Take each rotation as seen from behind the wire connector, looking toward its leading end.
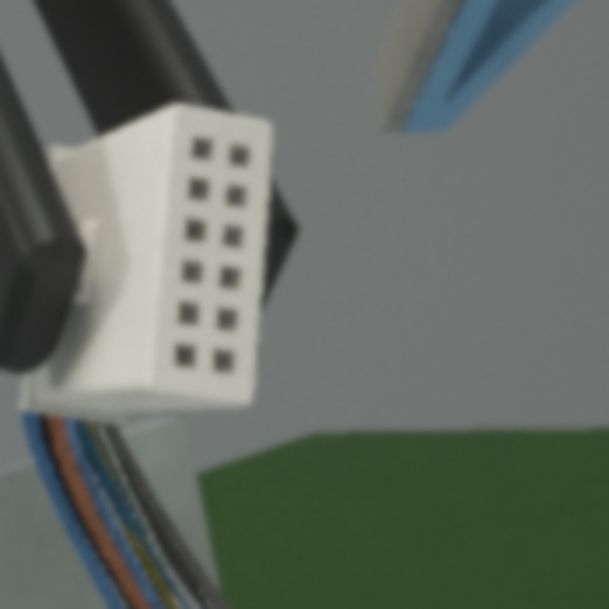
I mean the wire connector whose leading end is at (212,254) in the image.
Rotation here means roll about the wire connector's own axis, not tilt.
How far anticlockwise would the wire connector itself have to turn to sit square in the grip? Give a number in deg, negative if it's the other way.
-14
